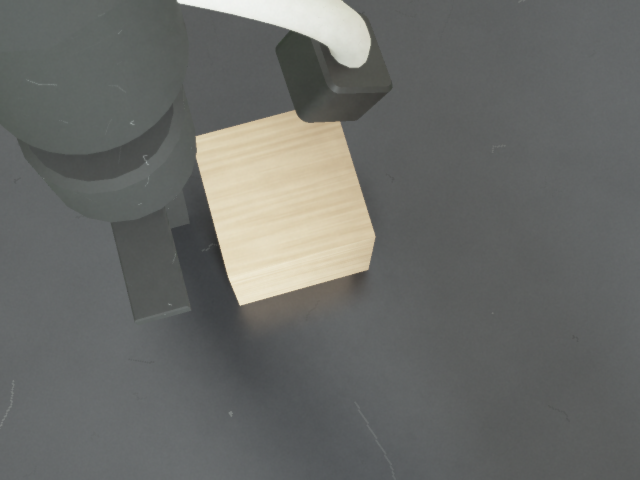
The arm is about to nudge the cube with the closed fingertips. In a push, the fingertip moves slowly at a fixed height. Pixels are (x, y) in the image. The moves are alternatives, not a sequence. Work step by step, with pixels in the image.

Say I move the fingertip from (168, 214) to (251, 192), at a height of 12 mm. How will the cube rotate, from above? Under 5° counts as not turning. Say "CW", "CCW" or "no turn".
Center of mass: (284, 207)
Looking along the push, its line passes 14 mm left of the center of mass.
Pushing on the left turns it clockwise.
Answer: CW

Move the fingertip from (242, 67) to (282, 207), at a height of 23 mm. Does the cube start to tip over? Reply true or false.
Center of mass: (284, 207)
The push is 23 mm up, and the edge of the base is 28 mm past the center of mass.
Tipping takes table friction over about 1.2, and most tables have less.
Answer: false

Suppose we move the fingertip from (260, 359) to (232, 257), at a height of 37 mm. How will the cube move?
Center of mass: (284, 207)
Looking along the push, its line passes 25 mm left of the center of mass.
Pushing on the left turns it clockwise.
Answer: It slides, and turns clockwise by about 15° (seen from above).
